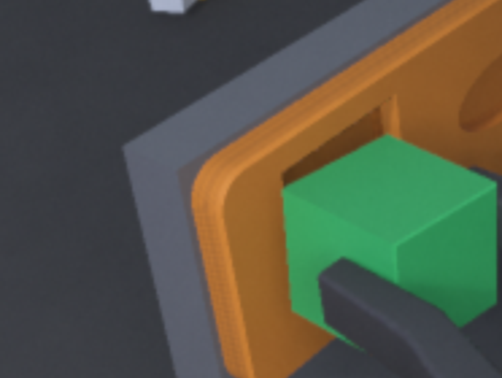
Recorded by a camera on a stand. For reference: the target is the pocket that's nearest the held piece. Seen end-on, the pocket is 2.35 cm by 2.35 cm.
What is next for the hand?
Tilt the held piece's tail end 3° toward the top of the picture and 3° to the far side, pivoting on its leading end. Turn it 5° counterclockwise, as seen from its tail end. Shift the held piece 4 mm toward the top of the picture and 5 mm to the far side. Then slide it straight in.
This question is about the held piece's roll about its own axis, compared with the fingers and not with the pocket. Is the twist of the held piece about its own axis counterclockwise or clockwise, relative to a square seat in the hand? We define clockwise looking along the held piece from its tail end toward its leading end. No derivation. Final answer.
clockwise
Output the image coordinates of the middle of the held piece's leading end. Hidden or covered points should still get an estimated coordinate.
x=338, y=220
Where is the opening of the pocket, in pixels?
x=350, y=200
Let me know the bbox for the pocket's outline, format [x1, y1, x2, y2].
[292, 109, 402, 292]
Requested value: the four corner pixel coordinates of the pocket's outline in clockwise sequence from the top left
x=292, y=177, x=389, y=109, x=402, y=221, x=310, y=292
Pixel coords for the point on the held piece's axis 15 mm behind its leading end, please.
x=404, y=253
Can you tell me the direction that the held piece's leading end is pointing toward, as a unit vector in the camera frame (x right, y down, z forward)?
[-0.78, -0.30, 0.55]
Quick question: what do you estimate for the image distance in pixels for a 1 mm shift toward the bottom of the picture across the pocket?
6.0
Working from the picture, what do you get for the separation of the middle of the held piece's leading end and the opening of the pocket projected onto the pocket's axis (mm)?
3
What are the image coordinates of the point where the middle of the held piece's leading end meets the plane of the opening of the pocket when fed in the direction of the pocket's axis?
x=324, y=214
